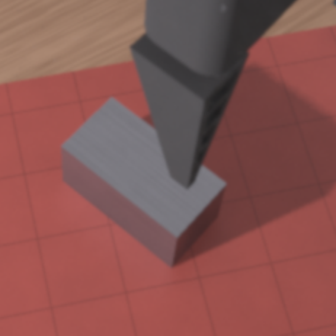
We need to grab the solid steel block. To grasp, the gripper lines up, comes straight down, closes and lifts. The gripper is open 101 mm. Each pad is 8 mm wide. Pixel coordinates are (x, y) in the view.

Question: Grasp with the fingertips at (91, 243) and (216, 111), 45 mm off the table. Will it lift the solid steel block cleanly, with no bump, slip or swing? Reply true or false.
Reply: false
